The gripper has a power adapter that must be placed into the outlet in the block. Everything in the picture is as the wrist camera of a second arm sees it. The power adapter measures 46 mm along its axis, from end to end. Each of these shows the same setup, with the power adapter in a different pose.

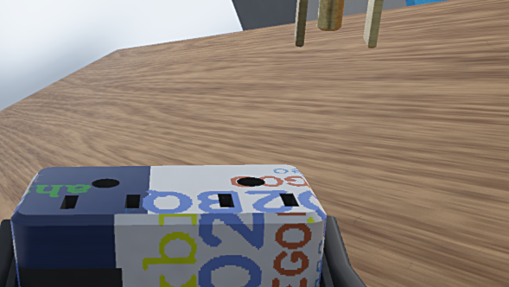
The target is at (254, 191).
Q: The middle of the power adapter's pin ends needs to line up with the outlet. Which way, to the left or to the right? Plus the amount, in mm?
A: left, 12.9 mm
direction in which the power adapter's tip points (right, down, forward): [0.02, 0.85, 0.53]

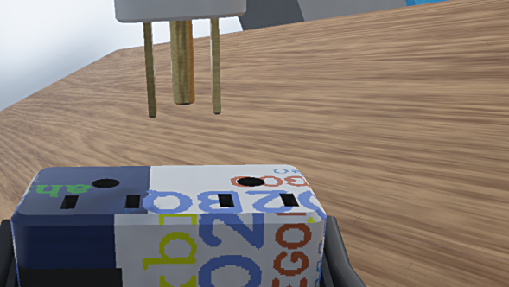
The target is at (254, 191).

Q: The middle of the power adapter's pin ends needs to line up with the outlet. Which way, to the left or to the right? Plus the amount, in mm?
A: right, 14.9 mm
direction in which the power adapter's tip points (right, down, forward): [0.06, 0.92, 0.39]

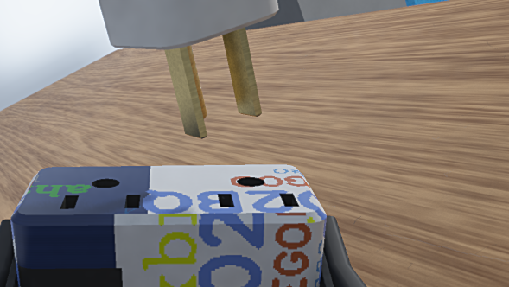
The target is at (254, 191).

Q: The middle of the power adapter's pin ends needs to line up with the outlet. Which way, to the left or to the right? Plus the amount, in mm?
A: right, 9.4 mm
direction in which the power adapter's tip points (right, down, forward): [0.25, 0.88, 0.42]
